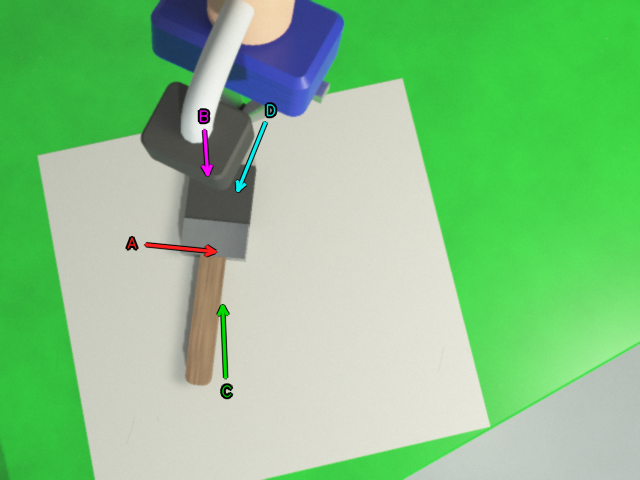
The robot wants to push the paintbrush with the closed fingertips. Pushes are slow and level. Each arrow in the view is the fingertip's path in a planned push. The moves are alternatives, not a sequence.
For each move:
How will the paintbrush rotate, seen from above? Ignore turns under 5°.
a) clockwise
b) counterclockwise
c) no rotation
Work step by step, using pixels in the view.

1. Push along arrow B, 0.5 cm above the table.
Center of mass: (213, 251)
Path: (204, 130) to (207, 174)
Looking along the push, its line passes 0.1 cm right of the center of mass.
That leaves almost no lever to turn it.
Answer: c

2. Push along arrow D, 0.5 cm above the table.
Center of mass: (213, 251)
Path: (265, 123) to (238, 190)
The line of the push goes through the center of mass.
That leaves almost no lever to turn it.
Answer: c
